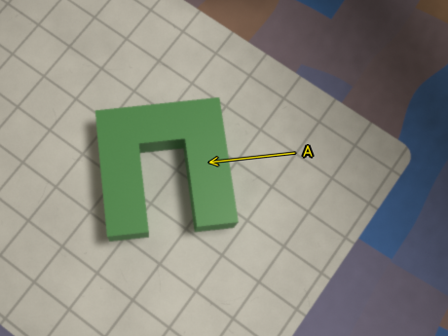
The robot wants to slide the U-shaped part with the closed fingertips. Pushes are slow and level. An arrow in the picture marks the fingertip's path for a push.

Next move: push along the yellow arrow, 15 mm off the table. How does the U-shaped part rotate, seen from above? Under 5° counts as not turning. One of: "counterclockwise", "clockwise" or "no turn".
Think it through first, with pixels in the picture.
The push goes from [294, 153] to [209, 162].
In the picture, it goes mostly left.
The center of mass is at [163, 162].
The push's line passes through the center of mass.
Pushing left, through the center of mass, slides it with almost no turn.
Answer: no turn
